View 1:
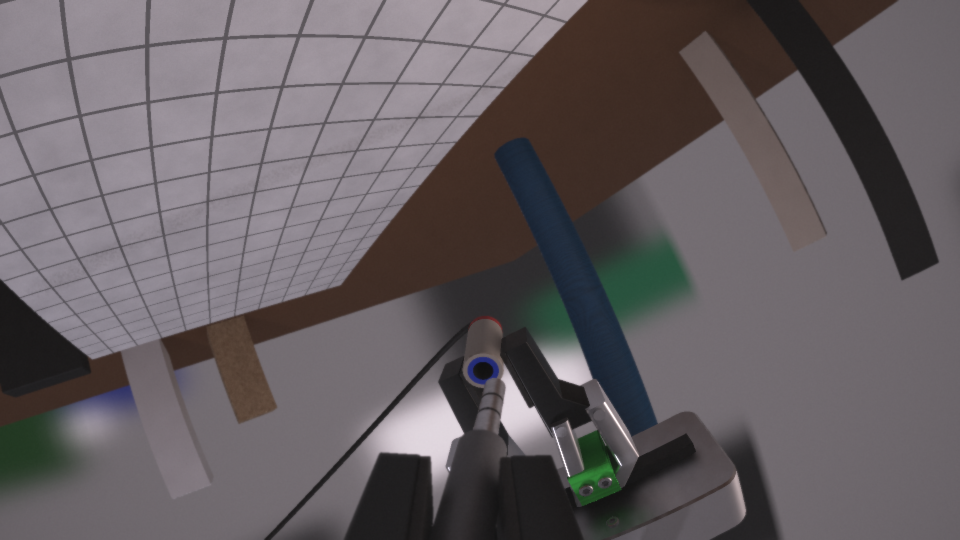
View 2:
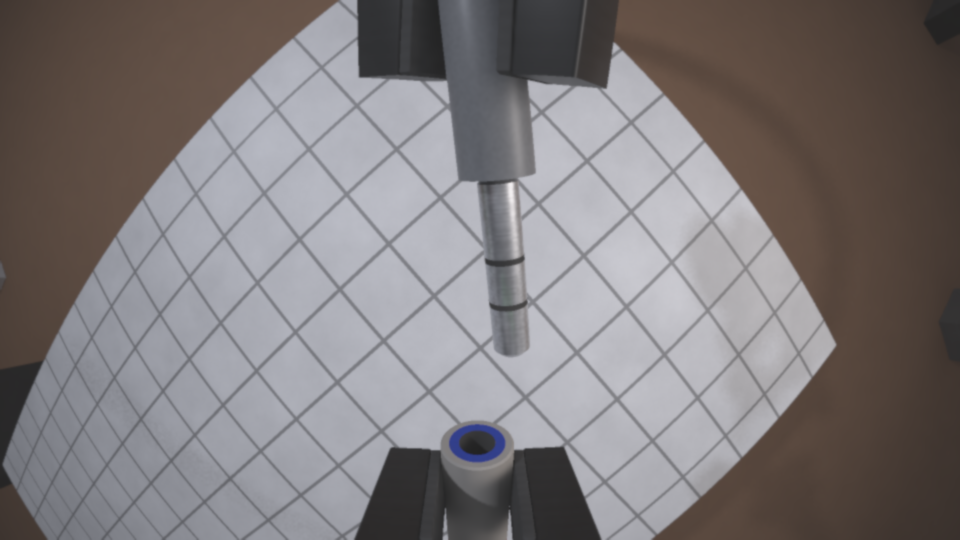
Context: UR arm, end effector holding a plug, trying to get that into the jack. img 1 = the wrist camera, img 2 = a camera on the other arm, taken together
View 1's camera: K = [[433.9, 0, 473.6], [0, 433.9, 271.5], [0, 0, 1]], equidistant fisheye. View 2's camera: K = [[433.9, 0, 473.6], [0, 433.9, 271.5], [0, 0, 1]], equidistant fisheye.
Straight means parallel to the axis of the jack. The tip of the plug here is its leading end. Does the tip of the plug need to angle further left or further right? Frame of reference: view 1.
Further left

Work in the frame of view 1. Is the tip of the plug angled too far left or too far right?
Too far right

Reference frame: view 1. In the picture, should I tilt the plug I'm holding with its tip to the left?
Yes

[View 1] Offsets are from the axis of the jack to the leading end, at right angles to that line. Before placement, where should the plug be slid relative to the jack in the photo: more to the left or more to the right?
It should be slid more to the left.

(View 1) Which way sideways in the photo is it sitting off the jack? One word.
right

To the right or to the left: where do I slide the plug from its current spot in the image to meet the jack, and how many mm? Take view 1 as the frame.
To the left, 4.0 mm

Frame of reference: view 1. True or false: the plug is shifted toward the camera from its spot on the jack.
True

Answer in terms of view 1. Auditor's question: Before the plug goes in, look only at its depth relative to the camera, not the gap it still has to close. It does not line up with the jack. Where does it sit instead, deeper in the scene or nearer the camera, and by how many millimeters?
Nearer the camera, 5.4 mm

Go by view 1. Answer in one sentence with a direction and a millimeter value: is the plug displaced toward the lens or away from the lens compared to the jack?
It is displaced 5.4 mm toward the lens.
